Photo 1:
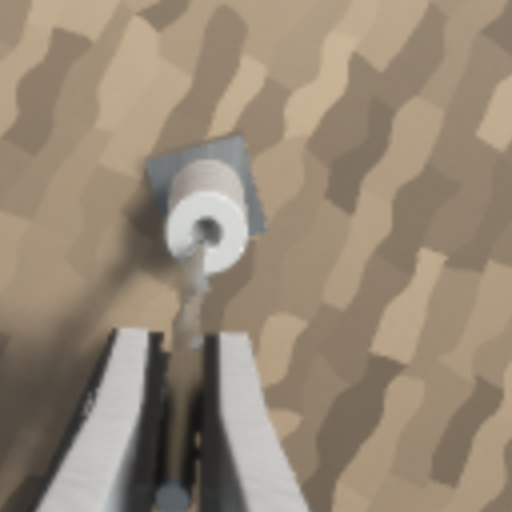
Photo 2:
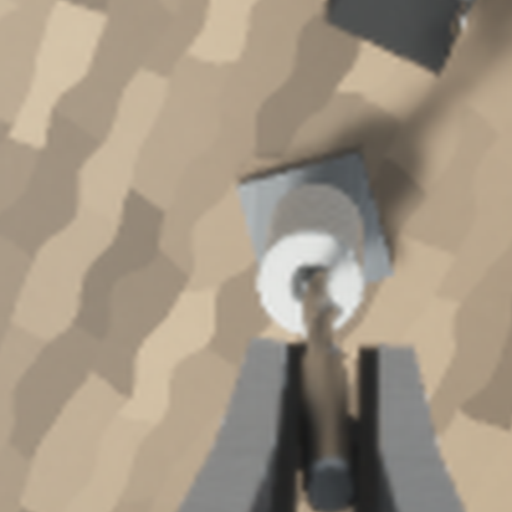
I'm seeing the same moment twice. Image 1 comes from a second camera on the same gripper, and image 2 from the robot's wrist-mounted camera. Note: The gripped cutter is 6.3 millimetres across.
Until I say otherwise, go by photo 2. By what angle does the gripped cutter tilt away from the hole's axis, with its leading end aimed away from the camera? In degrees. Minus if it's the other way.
7
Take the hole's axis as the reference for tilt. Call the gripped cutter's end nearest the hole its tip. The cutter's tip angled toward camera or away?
away
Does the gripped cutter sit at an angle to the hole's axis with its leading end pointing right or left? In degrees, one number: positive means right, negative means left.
-2
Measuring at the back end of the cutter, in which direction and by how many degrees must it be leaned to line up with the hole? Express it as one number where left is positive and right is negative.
+2°
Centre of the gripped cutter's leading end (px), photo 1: [198, 247]
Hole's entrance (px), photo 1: [206, 233]
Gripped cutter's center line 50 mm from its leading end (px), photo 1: [178, 439]
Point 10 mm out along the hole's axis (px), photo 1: [206, 257]
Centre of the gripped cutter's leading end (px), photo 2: [321, 278]
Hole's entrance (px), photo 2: [310, 284]
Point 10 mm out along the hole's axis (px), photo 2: [308, 317]
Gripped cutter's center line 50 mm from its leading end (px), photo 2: [328, 438]
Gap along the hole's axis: 2.0 mm
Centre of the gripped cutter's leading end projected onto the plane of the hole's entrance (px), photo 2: [321, 272]
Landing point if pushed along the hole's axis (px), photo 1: [198, 243]
